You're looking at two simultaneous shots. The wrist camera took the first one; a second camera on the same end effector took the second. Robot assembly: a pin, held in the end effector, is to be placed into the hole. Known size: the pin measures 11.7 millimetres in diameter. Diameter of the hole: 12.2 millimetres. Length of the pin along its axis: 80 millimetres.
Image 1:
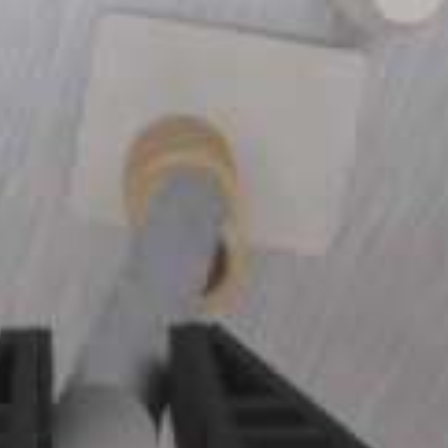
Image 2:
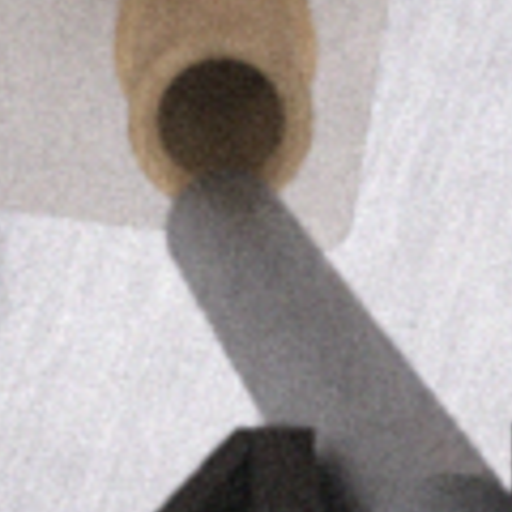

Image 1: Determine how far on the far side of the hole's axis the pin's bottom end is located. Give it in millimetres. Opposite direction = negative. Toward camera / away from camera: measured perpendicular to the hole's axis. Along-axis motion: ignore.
-10.0
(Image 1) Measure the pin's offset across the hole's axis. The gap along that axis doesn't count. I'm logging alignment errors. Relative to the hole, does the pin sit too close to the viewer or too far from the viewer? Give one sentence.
It sits too close to the viewer.
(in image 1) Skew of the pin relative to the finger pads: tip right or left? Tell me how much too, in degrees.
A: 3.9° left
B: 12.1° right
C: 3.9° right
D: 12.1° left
B
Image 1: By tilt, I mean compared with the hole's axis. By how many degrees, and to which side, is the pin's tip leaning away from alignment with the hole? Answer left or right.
9.1 degrees, right
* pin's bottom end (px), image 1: (190, 207)
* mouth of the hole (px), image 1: (190, 265)
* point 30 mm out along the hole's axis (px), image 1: (199, 337)
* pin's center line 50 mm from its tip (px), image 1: (142, 328)
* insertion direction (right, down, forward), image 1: [0.02, -0.22, 0.97]
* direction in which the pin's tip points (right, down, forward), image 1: [0.18, -0.23, 0.96]
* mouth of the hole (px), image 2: (221, 123)
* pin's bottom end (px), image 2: (226, 229)
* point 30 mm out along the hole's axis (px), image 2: (228, 213)
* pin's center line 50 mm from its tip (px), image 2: (344, 405)
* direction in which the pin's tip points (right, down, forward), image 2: [-0.24, -0.19, 0.95]
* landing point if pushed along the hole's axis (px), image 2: (226, 226)
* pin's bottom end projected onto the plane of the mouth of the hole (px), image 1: (189, 205)
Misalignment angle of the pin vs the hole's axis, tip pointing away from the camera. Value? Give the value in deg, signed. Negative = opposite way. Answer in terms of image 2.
0.3
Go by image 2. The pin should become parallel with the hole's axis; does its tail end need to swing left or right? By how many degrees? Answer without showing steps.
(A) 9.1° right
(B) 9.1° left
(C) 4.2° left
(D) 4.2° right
B
